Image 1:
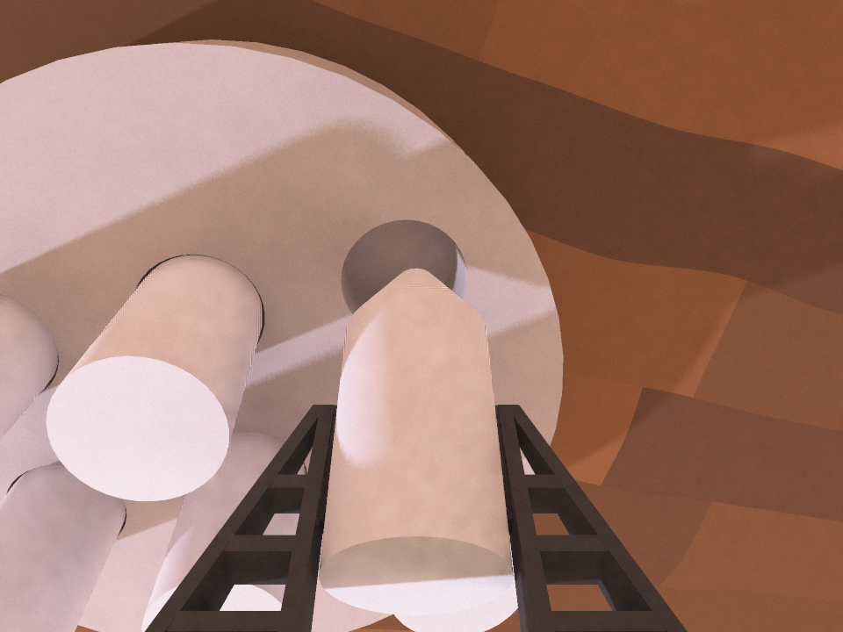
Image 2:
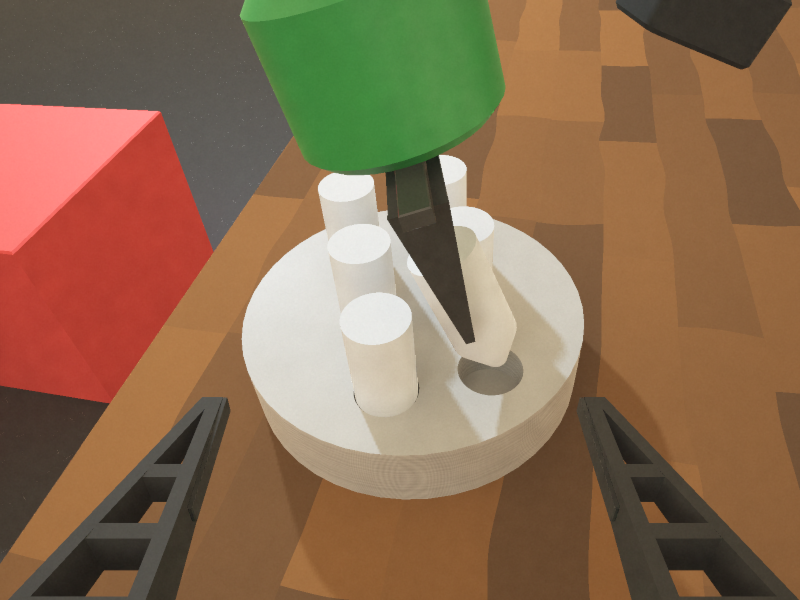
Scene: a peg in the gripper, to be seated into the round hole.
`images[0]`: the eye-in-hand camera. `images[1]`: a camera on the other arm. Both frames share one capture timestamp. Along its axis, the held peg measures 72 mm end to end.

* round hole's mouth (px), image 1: (404, 281)
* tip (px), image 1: (416, 282)
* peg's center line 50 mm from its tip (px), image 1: (416, 460)
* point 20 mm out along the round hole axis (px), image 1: (412, 312)
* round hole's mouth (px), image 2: (490, 368)
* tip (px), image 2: (497, 359)
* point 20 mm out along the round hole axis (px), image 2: (491, 342)
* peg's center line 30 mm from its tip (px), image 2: (476, 318)
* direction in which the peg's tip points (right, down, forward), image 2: [0.42, 0.70, 0.58]
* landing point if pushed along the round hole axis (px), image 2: (497, 371)
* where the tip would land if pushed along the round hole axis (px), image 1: (412, 269)
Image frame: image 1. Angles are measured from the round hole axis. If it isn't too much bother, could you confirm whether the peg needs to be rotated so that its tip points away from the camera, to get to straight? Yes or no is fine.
Yes
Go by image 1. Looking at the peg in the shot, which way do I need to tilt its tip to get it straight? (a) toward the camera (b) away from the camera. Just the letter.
b
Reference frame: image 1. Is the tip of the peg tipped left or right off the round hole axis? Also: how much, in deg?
right, 10°
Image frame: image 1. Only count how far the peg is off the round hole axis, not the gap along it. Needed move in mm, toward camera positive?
-2.6 mm
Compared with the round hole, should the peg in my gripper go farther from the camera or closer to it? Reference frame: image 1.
It should go farther from the camera.
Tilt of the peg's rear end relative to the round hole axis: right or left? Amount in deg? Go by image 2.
left, 21°
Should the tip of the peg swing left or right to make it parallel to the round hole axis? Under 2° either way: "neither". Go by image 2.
left
